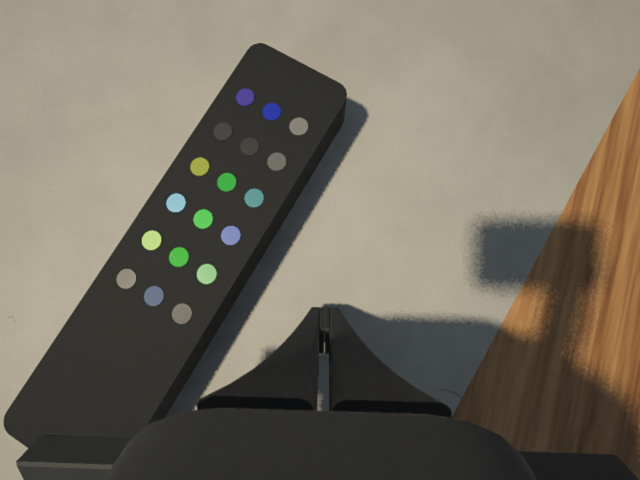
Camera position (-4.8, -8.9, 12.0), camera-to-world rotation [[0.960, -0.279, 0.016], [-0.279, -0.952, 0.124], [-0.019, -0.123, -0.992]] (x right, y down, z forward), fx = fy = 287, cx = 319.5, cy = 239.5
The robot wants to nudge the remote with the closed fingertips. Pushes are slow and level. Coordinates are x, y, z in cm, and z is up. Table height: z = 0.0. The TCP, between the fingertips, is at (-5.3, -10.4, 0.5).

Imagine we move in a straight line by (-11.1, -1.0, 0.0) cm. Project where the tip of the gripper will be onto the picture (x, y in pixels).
(53, 427)

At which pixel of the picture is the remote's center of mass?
(196, 249)

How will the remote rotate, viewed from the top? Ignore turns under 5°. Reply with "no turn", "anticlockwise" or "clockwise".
clockwise
